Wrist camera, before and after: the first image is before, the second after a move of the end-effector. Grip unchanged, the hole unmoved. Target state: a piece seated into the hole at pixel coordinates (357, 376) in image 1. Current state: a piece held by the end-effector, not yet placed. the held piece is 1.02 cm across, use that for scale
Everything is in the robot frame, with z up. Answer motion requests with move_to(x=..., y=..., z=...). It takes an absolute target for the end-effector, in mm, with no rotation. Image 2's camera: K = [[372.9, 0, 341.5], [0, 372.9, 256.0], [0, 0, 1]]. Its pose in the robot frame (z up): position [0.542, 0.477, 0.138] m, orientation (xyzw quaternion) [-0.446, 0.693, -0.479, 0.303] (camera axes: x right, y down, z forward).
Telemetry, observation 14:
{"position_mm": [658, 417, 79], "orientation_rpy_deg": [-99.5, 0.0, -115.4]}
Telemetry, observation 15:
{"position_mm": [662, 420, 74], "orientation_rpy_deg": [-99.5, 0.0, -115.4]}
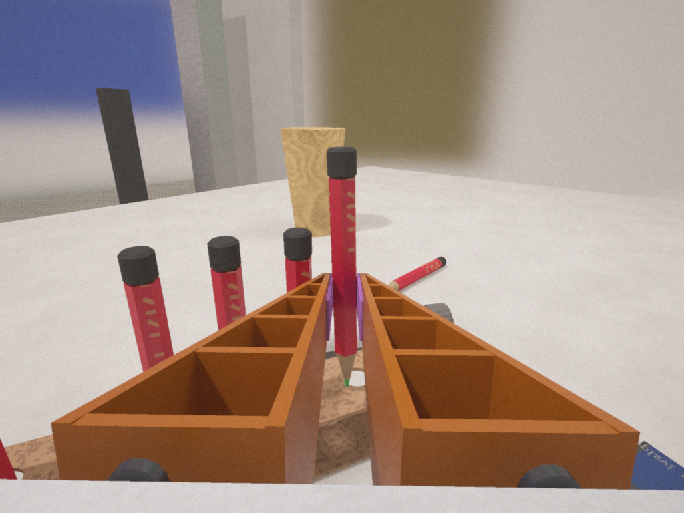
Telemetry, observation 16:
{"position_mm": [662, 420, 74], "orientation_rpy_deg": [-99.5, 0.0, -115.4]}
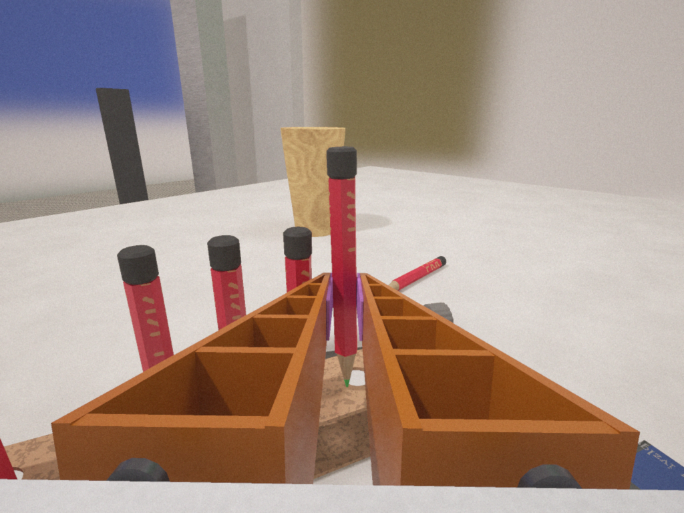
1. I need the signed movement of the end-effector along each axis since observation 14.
[4, 3, -5]
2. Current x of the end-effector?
662 mm
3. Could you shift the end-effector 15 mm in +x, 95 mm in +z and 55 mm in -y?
move_to(x=677, y=365, z=169)
